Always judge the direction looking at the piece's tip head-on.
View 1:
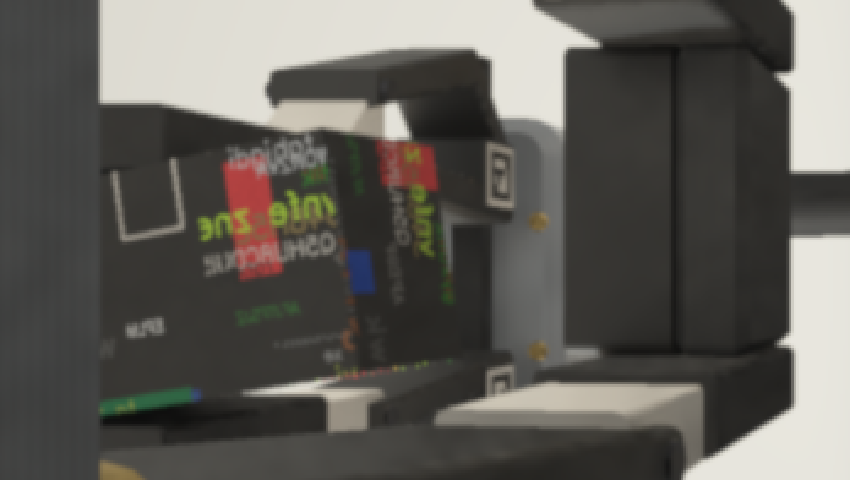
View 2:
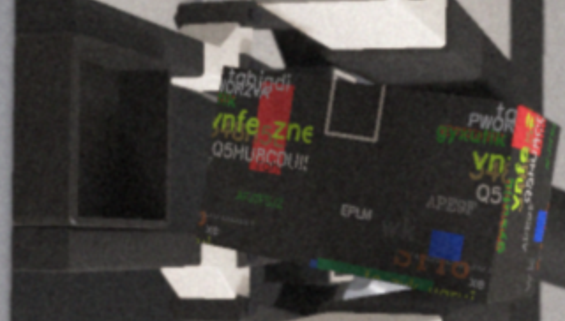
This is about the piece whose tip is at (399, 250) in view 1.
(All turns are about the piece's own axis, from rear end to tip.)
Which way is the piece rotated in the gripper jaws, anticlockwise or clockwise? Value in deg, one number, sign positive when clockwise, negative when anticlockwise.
0
